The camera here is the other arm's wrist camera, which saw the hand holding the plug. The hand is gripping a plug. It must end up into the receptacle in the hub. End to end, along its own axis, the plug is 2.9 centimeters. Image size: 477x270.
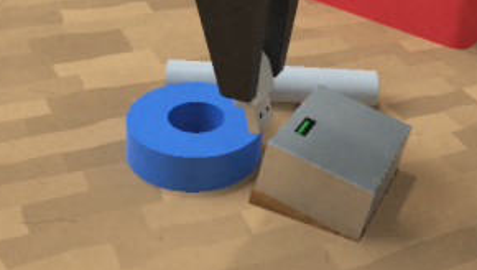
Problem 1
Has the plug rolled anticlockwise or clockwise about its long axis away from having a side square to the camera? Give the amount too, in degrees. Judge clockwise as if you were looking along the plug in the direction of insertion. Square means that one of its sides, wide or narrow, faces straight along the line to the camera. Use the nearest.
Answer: 33° clockwise
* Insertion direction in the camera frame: [-0.26, 0.88, 0.41]
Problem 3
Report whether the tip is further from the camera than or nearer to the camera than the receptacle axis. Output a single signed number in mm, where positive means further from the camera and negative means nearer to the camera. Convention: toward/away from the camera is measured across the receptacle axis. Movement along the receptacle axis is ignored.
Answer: -23.3
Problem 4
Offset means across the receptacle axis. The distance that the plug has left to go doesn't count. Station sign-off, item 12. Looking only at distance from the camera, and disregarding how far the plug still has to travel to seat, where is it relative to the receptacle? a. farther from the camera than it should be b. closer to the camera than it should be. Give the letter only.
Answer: b
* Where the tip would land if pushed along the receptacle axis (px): (255, 150)
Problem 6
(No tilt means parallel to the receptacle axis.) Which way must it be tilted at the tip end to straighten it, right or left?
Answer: left
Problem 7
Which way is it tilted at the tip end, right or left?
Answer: right
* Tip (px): (262, 126)
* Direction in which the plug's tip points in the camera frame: [0.18, 0.95, 0.26]
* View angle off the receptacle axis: 54°
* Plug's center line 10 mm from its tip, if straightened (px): (268, 104)
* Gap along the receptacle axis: 11.7 mm
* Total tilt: 27°
